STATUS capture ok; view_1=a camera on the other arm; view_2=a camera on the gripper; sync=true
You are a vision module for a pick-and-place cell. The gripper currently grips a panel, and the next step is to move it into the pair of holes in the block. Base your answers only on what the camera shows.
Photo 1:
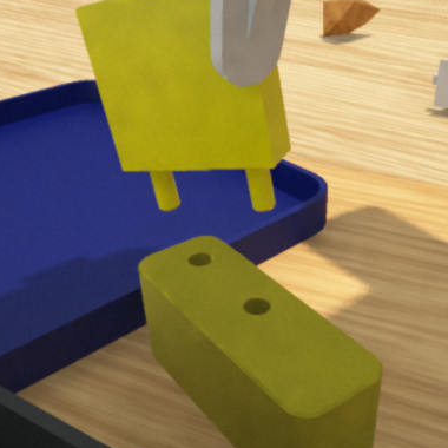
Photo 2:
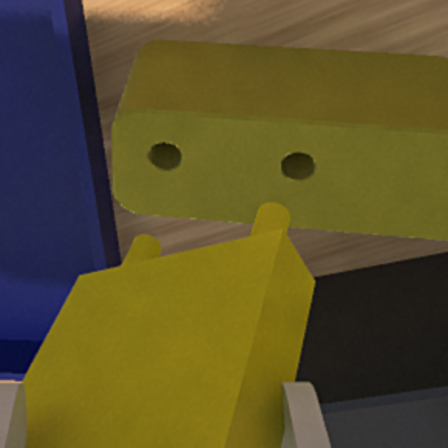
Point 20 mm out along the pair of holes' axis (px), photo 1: (222, 197)
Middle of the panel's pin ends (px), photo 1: (215, 207)
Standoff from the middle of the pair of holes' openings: 17 mm
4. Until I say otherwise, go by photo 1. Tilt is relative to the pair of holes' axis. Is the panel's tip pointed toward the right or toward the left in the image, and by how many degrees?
Toward the right, 9°
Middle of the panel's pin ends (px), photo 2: (208, 228)
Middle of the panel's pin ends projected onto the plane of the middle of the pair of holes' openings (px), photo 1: (220, 276)
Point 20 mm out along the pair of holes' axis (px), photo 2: (223, 243)
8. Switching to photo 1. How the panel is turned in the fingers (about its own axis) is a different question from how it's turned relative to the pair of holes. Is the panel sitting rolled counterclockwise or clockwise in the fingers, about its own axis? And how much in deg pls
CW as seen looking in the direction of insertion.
Counterclockwise, 32 degrees
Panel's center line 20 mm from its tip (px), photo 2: (167, 335)
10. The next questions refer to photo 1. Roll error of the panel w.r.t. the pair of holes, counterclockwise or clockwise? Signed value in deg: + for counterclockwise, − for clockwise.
31
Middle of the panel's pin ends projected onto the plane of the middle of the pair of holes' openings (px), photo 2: (216, 161)
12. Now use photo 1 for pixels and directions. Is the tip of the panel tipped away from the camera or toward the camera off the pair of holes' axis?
Toward
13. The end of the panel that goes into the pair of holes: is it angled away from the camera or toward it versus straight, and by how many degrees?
Toward the camera, 7°
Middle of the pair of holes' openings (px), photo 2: (231, 161)
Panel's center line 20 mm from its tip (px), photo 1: (193, 109)
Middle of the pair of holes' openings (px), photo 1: (227, 281)
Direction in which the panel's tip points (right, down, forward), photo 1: [0.18, 0.86, 0.48]
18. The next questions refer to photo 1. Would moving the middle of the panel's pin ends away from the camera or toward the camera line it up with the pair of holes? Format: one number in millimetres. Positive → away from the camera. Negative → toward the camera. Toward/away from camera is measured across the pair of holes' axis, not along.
-2
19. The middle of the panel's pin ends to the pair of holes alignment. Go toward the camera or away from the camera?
Toward
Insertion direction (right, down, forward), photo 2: [0.13, -0.48, 0.87]
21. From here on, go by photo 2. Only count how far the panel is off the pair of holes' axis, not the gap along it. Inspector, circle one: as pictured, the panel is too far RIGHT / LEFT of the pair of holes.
Left
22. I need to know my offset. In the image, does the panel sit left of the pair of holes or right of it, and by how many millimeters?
Left of it, 2 mm
